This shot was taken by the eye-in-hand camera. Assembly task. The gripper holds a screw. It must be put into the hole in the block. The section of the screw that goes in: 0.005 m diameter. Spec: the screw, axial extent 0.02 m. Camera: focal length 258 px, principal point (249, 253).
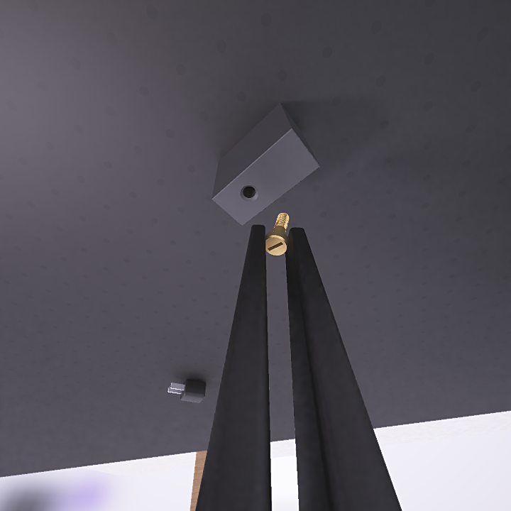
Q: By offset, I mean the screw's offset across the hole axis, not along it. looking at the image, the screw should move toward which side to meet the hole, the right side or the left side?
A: the left side

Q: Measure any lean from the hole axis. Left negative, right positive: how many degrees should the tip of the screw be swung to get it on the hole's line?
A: -15°

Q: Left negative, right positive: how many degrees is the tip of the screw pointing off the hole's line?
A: 15°

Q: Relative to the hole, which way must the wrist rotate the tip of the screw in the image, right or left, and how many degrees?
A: Left, 15 degrees

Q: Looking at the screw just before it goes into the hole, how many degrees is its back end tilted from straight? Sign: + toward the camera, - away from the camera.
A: +3°

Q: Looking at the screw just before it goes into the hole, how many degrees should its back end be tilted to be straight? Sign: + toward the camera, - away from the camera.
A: -3°

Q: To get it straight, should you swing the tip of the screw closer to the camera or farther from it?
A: closer

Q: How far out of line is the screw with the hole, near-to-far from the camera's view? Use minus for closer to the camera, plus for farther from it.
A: +9 mm

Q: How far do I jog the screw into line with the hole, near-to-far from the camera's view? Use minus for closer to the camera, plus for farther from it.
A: -9 mm

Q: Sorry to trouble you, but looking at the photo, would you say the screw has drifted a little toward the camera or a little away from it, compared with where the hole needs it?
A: away
